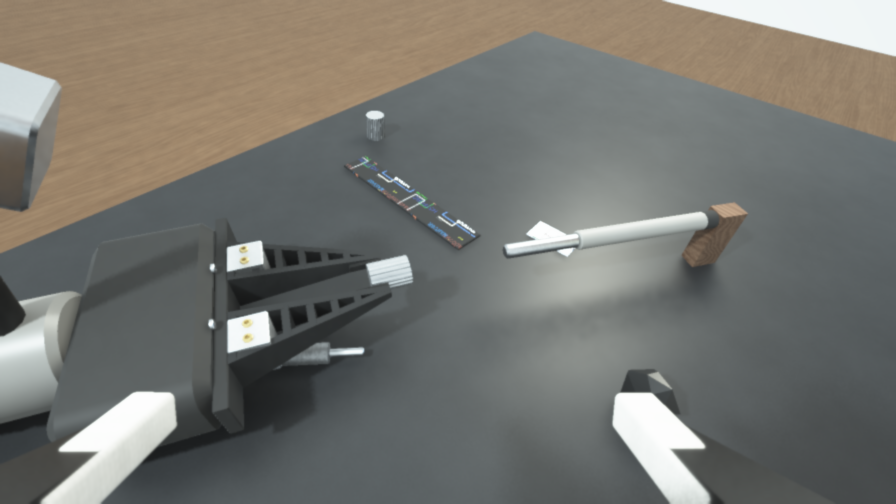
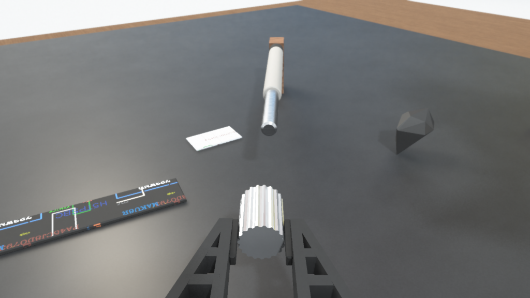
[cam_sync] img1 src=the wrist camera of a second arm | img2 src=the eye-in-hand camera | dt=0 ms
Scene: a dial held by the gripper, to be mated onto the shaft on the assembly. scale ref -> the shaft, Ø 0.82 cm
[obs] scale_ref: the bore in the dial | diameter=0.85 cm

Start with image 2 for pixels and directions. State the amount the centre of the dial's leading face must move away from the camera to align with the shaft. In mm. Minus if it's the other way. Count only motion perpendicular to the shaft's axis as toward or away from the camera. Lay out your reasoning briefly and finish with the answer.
Image 2: leading end at x=261, y=201, shaft at x=268, y=129
Image 1: leading end at x=408, y=269, shaft at x=504, y=251
Let g be the gap along the axis, d the offset away from image 2's camera, and s the offset to the right in image 2
s ≈ -0.1 mm
In image 2 it looks 27.2 mm out along the axis: 0.46 g + 0.89 d = 27.2
In image 1 it looks 51.7 mm out along the axis: 0.93 g + 0.29 d - 0.22 s = 51.7
Solving: g = 54.9 mm, d = 2.2 mm
Final answer: -2.2

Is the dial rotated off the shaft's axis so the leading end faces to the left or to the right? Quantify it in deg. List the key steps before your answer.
Leading end at x=261, y=201
20 mm back along its center line: x=261, y=240
If it were straight, that would be at x=258, y=238
The difference has a component of 3.3 px to the right
At about 2.99 px/mm, that's 3.3 / 2.99 = 1.1 mm
Its tail end leans asin(1.1 / 20) = 3° that way, so its leading end points to the left
Final answer: 3 degrees left

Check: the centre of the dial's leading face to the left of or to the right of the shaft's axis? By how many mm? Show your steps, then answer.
Leading end at x=261, y=201, shaft at x=268, y=129
Gap along the axis ≈ 54.8 mm
Pushed straight on, it lands at x=268, y=134
Its miss has a component of 0.3 px to the left
Scale that way ≈ 2.0 px/mm
Offset = 0.3 / 2.0 = 0.2 mm
Final answer: 0.2 mm left
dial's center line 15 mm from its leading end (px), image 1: x=381, y=276
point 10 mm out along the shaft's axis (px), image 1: x=488, y=254
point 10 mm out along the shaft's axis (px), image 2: x=267, y=139
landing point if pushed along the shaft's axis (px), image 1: x=503, y=254
